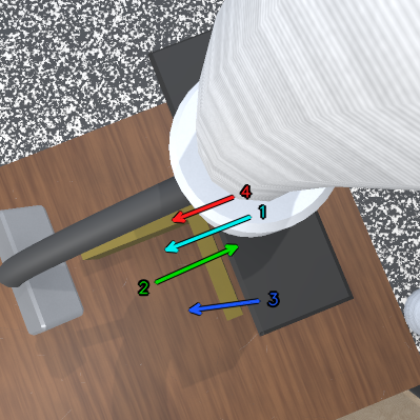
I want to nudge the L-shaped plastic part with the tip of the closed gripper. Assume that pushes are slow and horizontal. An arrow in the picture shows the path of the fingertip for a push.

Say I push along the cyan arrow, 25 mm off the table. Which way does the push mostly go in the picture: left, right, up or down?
left

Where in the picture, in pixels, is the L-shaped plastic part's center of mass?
(177, 246)

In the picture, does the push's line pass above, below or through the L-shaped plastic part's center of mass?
Through it

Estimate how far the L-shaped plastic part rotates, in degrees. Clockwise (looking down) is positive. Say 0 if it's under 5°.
0
